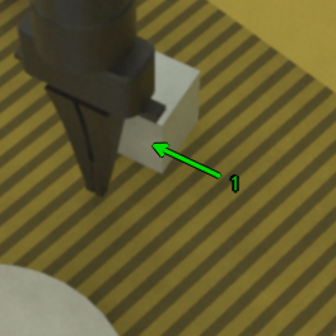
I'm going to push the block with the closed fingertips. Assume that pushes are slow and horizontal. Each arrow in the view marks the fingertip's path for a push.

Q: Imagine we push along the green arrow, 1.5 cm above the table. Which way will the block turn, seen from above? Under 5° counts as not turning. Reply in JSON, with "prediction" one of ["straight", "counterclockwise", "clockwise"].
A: {"prediction": "clockwise"}
